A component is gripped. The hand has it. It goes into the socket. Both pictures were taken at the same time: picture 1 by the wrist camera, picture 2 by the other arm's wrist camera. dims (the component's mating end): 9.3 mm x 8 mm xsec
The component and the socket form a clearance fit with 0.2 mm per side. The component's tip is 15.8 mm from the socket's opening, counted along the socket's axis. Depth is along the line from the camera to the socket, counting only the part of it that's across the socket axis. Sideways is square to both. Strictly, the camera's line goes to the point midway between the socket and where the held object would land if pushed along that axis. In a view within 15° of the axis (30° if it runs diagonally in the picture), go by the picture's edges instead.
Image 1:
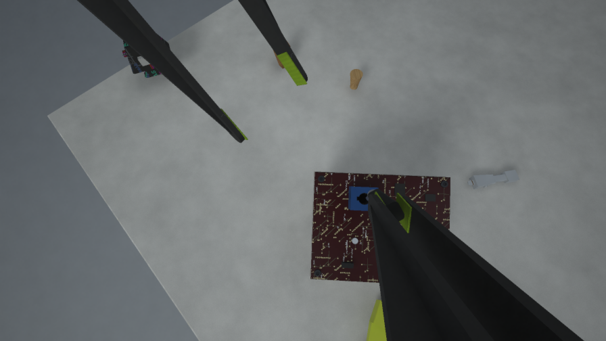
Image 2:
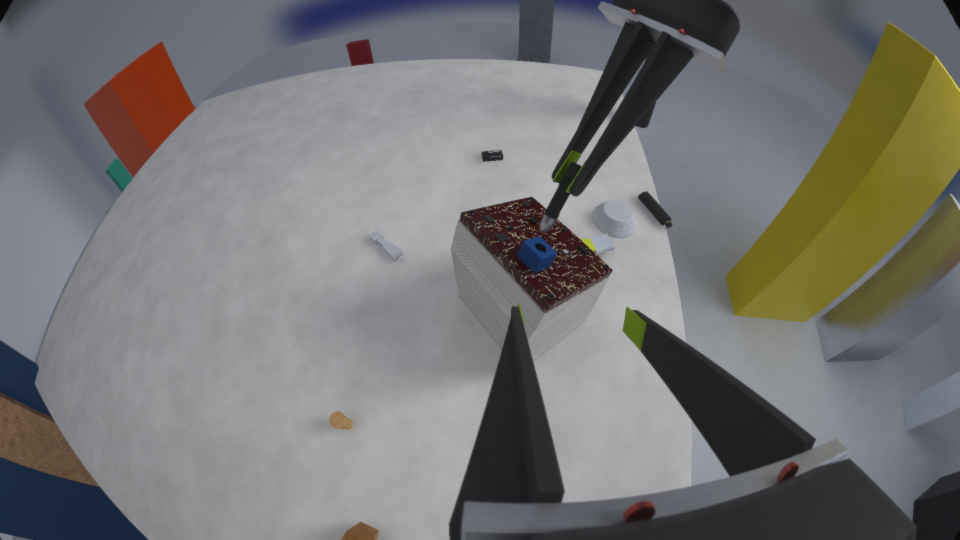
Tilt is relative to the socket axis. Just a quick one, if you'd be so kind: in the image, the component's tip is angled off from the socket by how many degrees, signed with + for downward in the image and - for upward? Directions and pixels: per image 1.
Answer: -9°
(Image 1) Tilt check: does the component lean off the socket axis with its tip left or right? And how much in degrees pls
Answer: 1 degree left
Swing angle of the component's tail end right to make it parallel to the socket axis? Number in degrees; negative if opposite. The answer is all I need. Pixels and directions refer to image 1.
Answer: -1
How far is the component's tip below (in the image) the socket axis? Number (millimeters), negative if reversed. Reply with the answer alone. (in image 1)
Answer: -4
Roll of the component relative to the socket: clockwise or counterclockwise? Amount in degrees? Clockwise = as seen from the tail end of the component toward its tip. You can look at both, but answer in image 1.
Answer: 32 degrees counterclockwise
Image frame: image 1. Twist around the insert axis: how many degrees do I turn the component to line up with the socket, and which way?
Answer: 32°, clockwise
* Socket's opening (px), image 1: [364, 198]
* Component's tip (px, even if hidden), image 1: [371, 194]
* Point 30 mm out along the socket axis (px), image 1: [372, 201]
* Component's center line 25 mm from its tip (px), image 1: [380, 201]
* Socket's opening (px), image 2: [540, 247]
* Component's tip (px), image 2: [542, 230]
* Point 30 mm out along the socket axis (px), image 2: [555, 215]
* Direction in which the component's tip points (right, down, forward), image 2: [-0.34, 0.72, 0.61]
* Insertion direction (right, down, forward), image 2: [-0.24, 0.67, 0.71]
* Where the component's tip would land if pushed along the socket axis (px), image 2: [534, 246]
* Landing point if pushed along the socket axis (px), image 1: [367, 193]
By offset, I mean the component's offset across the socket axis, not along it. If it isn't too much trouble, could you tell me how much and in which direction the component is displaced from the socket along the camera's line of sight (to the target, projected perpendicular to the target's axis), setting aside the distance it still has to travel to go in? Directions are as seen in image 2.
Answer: 3 mm toward the camera
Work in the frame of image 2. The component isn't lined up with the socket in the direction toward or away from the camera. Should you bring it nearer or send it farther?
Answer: Farther
